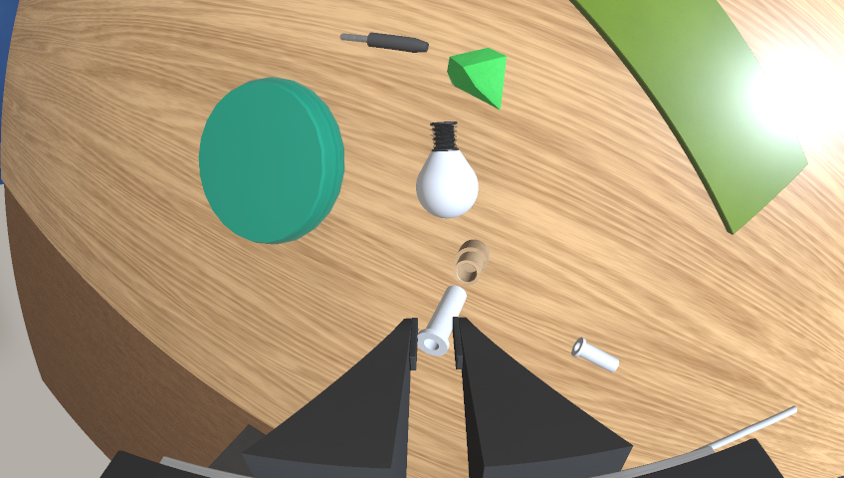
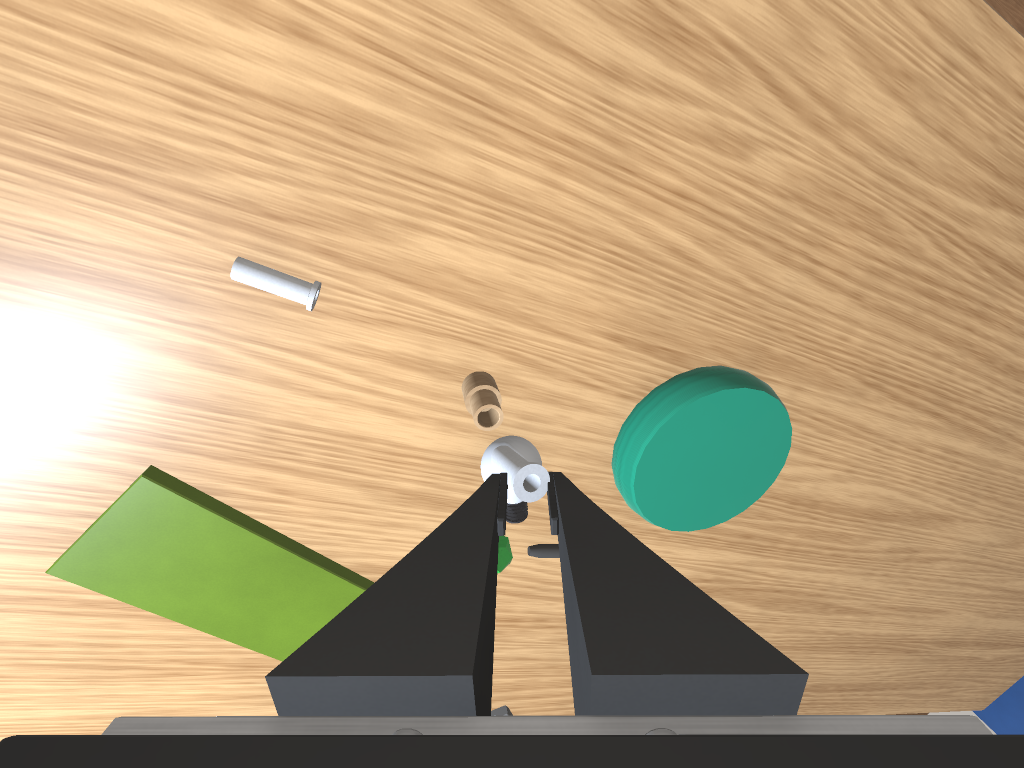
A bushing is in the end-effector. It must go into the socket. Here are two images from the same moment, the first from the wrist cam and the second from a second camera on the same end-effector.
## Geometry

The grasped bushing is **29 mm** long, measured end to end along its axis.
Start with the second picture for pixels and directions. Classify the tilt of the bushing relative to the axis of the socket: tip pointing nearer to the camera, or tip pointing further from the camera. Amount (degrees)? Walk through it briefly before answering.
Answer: Tip at (502, 457)
20 mm back along its center line: (521, 474)
If it were straight, that would be at (513, 492)
The difference has a component of 12.5 px nearer to the camera
At about 2.4 px/mm, that's 12.5 / 2.4 = 5.2 mm
Its rear end leans asin(5.2 / 20) = 15° that way, so its tip points further from the camera
Final answer: 15° further

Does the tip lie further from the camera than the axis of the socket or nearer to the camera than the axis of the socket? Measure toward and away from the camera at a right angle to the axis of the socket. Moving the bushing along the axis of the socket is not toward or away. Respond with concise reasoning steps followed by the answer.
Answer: The second picture: tip at (502, 457), socket at (488, 417)
The first picture: tip at (456, 293), socket at (466, 273)
Let g be the gap along the axis, d the offset away from the second picture's camera, and s the offset to the right in the second picture
s ≈ 0.4 mm
In the second picture it looks 15.2 mm out along the axis: 0.52 g + 0.86 d = 15.2
In the first picture it looks 9.5 mm out along the axis: 0.37 g - 0.79 d + 0.49 s = 9.5
Solving: g = 27.4 mm, d = 1.1 mm
Final answer: further

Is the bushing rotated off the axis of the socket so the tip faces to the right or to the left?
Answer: left
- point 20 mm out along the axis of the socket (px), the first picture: (460, 289)
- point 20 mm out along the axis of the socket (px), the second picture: (497, 443)
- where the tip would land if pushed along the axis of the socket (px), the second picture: (490, 419)
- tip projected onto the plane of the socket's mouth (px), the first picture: (465, 271)

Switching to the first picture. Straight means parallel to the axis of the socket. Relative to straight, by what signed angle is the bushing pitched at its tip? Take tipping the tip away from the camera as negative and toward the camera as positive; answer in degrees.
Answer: +19°
